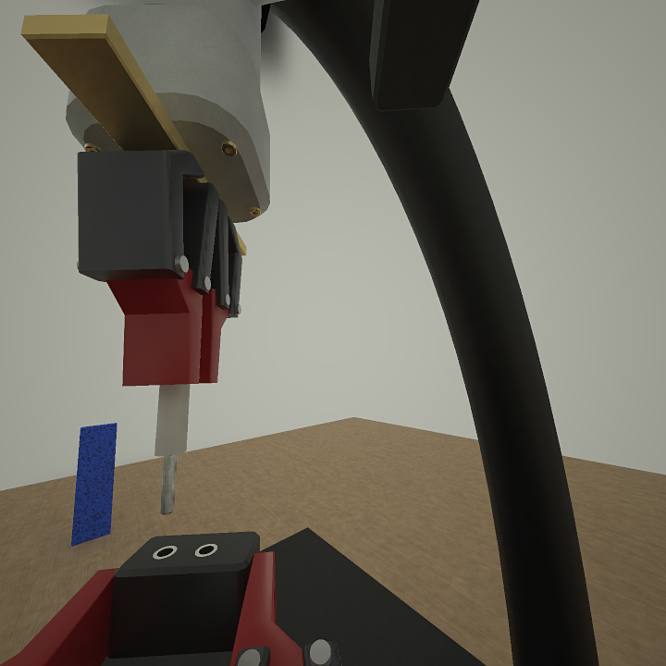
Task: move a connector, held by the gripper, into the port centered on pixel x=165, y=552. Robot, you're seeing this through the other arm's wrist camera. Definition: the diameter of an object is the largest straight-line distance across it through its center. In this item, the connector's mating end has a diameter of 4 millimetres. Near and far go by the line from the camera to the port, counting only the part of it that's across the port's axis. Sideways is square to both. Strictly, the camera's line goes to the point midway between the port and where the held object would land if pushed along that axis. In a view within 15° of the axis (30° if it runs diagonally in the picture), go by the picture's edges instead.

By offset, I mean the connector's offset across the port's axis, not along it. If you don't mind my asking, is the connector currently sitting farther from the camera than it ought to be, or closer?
closer
